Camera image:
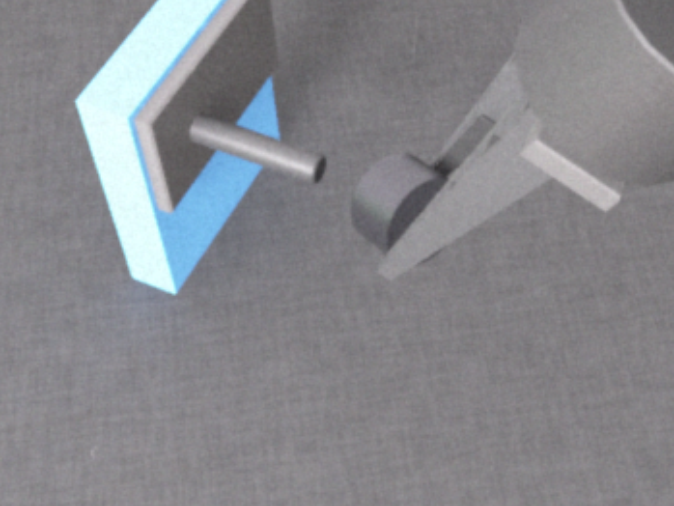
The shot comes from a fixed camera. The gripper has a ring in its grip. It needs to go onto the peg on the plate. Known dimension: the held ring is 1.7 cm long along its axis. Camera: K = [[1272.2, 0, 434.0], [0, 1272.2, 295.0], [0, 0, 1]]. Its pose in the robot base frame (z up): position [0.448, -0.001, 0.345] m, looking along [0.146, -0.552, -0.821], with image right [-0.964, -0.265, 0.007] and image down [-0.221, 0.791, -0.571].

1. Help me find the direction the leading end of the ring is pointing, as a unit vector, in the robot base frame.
[0.81, -0.55, -0.22]
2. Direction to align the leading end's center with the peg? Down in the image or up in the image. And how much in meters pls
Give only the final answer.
Up, 0.0005 m
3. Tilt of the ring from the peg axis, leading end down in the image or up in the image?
Up
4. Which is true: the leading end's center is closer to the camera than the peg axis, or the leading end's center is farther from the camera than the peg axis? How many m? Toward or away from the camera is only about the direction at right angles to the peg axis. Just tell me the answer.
Farther, 0.0018 m
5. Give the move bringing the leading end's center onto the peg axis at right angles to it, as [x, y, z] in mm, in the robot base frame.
[0.1, 0.6, 1.7]
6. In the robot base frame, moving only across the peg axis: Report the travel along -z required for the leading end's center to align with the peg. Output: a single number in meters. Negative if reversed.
-0.0017
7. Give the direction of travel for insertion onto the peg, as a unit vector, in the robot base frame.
[0.99, -0.15, 0.00]
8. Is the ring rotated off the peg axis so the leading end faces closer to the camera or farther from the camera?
Farther
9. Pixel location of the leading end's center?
(388, 196)
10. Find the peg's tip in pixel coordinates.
(320, 170)
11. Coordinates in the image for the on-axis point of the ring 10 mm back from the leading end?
(410, 211)
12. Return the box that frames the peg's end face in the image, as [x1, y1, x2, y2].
[314, 157, 326, 183]
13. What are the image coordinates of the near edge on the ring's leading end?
(359, 180)
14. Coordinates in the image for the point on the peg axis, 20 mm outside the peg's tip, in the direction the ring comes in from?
(382, 192)
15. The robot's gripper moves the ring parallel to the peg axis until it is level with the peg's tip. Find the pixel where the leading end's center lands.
(321, 172)
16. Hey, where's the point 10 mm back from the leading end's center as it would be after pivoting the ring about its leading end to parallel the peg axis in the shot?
(420, 207)
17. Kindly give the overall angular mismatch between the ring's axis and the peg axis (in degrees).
28.6 deg
